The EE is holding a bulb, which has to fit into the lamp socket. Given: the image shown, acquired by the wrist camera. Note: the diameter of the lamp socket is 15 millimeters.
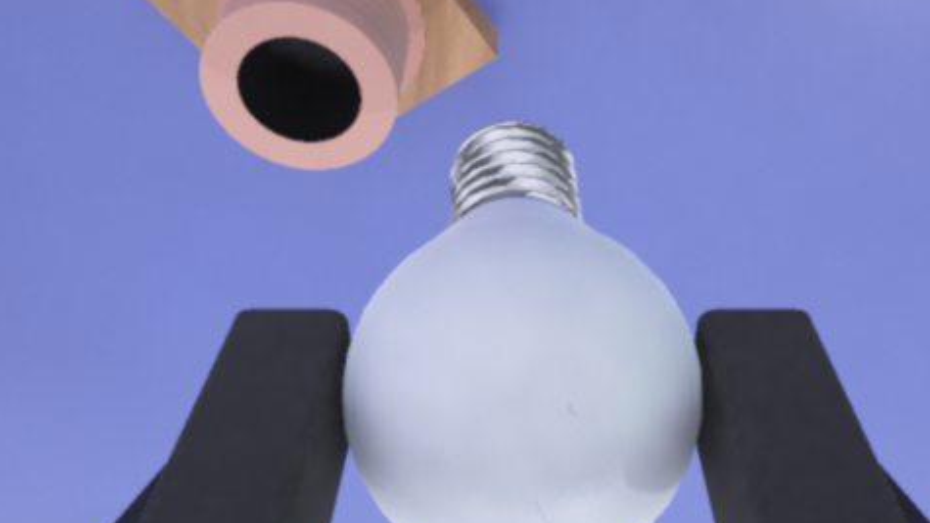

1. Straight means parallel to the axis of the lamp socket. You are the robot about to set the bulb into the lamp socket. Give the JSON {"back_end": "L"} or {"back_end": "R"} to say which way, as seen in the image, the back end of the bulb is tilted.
{"back_end": "R"}
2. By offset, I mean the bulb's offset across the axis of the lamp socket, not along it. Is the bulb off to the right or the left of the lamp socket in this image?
The right
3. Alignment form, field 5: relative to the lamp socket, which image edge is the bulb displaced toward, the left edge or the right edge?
Right edge
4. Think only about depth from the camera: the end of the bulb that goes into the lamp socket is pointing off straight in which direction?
Away from the camera
